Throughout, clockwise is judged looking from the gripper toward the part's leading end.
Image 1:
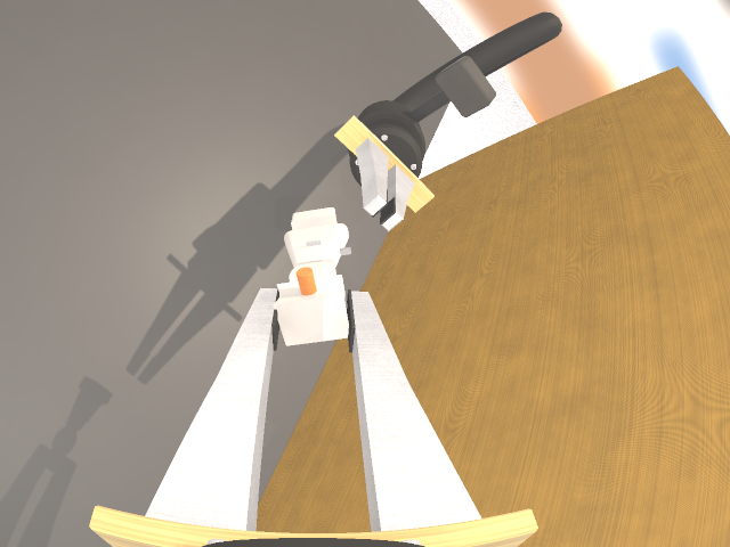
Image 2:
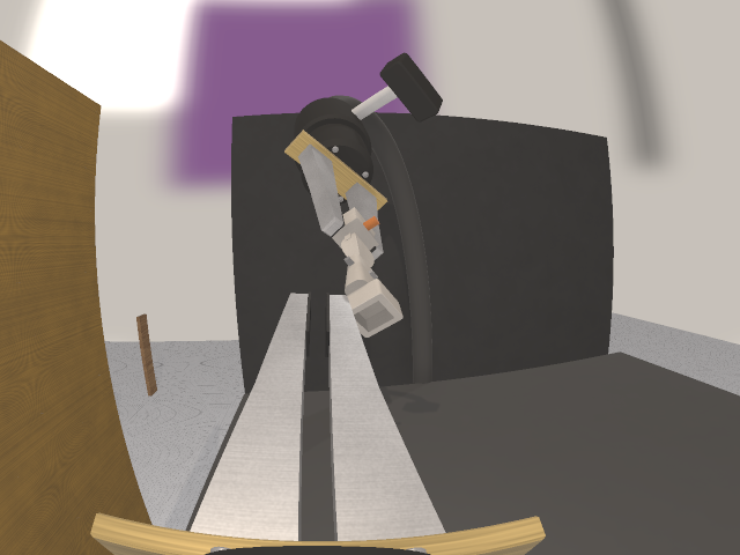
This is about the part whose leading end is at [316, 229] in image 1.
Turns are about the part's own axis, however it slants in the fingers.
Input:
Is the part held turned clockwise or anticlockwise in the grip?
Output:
Anticlockwise
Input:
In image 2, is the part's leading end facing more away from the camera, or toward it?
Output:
Toward
